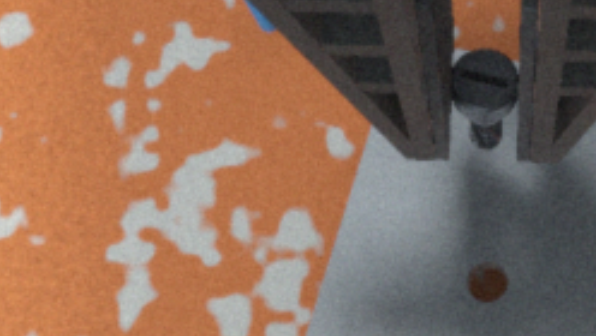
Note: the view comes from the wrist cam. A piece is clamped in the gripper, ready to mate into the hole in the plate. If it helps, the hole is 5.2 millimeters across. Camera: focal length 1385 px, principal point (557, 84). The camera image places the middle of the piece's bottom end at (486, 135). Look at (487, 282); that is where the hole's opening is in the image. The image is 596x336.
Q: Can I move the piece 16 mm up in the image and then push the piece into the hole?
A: No. That move goes the wrong way. Swing the piece's upper end 3° left and 2° down in the image, pivoting on its tip. Shift the piece 16 mm down in the image. Then push it straight in.
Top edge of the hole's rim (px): (487, 261)
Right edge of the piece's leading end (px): (502, 136)
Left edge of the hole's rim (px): (466, 282)
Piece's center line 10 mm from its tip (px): (485, 107)
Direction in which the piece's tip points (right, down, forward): [-0.04, 0.36, 0.93]
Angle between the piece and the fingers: 0°
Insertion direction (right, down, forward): [0.02, 0.33, 0.94]
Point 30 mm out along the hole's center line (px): (469, 228)

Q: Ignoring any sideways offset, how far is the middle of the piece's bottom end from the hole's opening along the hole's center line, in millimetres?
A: Can't tell exactly when looking along the axis: probably 7 to 26 mm. A side view would help.
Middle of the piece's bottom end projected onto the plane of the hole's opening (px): (492, 163)
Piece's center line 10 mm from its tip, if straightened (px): (480, 110)
